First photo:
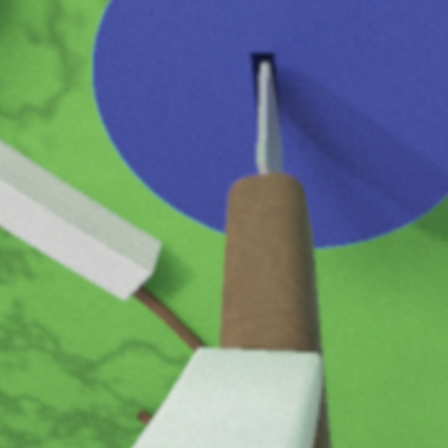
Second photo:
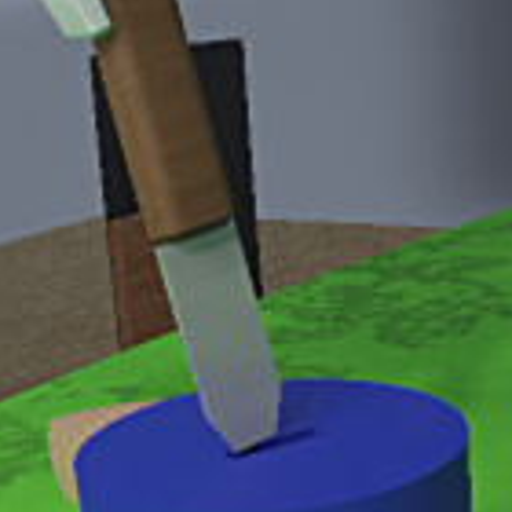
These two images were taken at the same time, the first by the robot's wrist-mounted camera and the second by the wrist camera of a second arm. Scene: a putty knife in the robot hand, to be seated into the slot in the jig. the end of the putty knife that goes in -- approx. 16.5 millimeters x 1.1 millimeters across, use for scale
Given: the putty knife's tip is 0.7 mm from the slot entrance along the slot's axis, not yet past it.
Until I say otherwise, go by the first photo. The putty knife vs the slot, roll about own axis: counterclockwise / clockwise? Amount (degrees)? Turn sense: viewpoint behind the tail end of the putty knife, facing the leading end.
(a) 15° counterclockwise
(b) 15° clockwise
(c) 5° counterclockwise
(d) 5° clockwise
c
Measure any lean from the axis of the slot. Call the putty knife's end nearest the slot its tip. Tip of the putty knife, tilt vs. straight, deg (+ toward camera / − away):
-10°
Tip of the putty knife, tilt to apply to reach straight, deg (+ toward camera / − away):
10°
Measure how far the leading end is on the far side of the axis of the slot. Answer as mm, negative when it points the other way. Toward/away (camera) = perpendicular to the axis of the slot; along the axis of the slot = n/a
-3
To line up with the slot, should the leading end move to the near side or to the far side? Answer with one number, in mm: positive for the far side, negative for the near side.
3
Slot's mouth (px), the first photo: (266, 98)
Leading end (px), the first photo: (271, 86)
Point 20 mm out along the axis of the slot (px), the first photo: (249, 168)
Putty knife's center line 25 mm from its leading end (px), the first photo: (271, 158)
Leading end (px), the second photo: (256, 442)
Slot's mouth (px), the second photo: (274, 443)
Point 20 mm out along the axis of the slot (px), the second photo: (265, 338)
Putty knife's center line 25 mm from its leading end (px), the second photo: (217, 313)
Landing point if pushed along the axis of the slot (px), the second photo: (256, 445)
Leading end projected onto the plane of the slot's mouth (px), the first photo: (272, 84)
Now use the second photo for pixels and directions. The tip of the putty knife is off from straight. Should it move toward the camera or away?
away
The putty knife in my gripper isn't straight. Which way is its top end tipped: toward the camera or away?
Away from the camera.
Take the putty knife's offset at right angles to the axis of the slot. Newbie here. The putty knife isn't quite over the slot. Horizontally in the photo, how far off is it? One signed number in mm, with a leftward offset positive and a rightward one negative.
+3 mm
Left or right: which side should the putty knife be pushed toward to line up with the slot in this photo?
right
